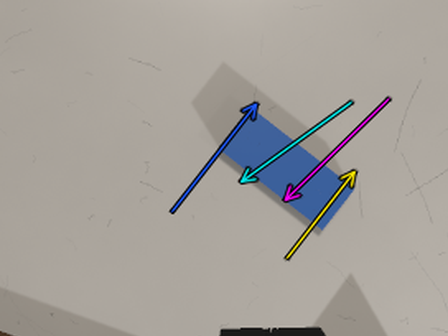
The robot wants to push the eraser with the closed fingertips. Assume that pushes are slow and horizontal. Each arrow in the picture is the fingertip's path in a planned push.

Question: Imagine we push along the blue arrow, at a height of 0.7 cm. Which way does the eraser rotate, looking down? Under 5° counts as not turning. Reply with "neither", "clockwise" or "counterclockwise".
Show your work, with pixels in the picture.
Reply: The push goes from (172, 211) to (256, 104).
In the picture, it goes mostly up.
The center of mass is at (285, 167).
The push's line passes left of the center of mass.
Pushing up, left of the center of mass, turns it clockwise.
Answer: clockwise
